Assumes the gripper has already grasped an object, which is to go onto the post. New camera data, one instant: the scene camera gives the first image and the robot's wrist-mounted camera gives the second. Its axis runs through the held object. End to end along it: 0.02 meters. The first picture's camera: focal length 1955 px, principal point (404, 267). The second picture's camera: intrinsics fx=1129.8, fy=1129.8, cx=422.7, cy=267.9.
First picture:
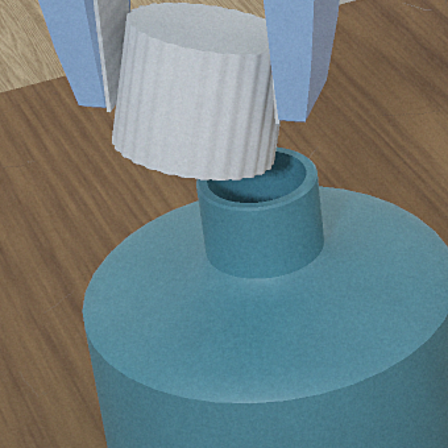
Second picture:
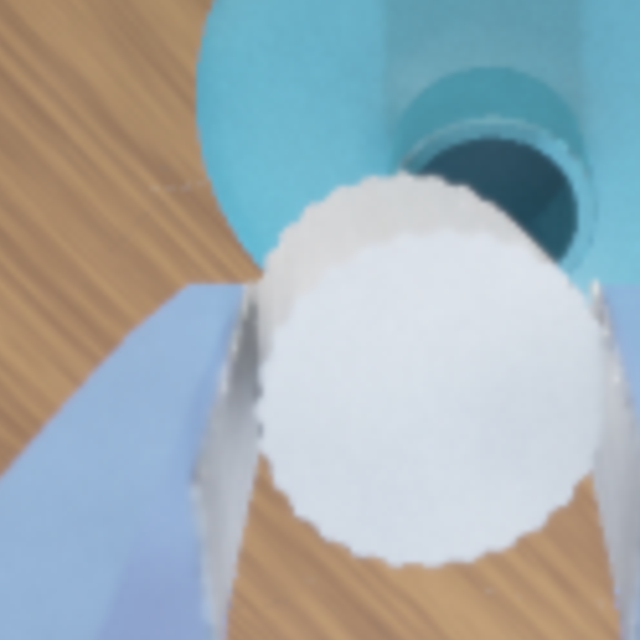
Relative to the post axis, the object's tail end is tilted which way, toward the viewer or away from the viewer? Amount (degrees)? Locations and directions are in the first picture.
10° away
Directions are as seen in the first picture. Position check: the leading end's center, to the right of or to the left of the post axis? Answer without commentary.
Left
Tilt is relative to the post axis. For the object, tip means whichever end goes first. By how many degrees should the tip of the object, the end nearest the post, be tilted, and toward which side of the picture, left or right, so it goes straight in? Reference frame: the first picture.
15° to the right
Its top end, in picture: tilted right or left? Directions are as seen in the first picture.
right
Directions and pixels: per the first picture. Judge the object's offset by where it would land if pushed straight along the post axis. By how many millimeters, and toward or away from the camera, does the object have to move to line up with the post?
3 mm away from the camera.
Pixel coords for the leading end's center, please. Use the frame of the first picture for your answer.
(193, 150)
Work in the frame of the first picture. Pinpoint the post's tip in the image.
(256, 176)
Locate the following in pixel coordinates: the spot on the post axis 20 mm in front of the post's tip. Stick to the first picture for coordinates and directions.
(243, 68)
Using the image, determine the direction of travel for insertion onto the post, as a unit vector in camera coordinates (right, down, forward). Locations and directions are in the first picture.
[0.06, 0.83, 0.56]
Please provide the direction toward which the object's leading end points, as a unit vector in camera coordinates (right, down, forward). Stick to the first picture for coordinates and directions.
[-0.17, 0.91, 0.38]
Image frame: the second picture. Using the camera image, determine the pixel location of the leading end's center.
(399, 317)
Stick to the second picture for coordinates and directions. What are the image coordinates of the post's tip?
(490, 219)
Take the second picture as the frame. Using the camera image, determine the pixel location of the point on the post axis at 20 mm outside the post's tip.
(496, 337)
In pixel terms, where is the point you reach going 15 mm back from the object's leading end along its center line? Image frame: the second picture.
(426, 377)
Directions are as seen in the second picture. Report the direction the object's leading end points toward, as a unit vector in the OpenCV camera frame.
[-0.16, -0.27, 0.95]
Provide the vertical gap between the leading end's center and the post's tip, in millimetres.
8
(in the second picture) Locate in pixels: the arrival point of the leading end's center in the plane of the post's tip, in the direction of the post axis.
(403, 272)
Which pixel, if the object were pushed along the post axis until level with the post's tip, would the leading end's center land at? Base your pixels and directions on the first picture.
(199, 192)
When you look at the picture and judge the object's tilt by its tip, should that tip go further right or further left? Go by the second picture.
The tip should go further right.
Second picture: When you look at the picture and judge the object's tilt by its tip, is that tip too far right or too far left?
The tip is too far left.
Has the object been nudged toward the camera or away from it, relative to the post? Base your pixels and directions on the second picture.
Away from it
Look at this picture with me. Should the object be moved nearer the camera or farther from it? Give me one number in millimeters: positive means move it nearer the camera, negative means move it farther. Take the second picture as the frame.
+6 mm
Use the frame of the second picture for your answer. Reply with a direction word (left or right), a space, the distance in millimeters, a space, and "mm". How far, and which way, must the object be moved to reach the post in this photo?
right 8 mm
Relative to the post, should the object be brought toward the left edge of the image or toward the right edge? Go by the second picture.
It should be brought toward the right edge.
